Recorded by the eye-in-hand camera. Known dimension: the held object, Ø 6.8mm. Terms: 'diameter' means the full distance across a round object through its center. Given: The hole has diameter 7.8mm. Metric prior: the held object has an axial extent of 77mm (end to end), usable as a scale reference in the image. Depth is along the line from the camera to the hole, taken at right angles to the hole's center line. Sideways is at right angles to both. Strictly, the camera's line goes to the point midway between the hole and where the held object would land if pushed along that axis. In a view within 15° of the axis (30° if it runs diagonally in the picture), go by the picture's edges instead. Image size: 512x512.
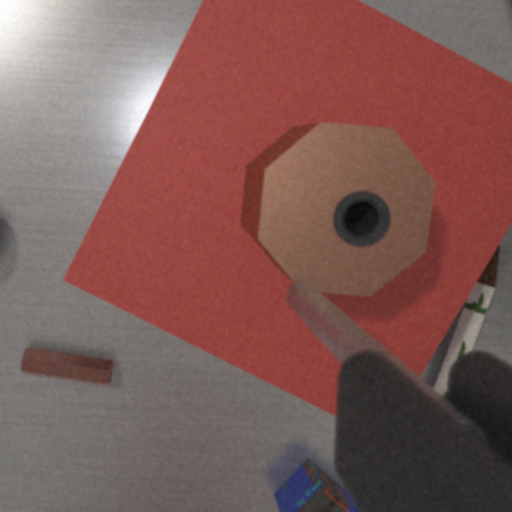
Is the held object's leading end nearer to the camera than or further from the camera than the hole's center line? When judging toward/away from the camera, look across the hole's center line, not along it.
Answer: Nearer
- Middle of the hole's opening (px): x=362, y=219
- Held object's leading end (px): x=300, y=296
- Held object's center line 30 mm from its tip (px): x=338, y=332
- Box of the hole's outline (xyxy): [345, 201, 380, 236]
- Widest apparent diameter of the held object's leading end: 30 px
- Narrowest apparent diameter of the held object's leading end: 29 px
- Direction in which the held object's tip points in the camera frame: [0.00, -0.15, 0.99]

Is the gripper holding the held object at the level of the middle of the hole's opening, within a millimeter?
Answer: Yes
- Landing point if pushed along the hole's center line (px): x=300, y=295
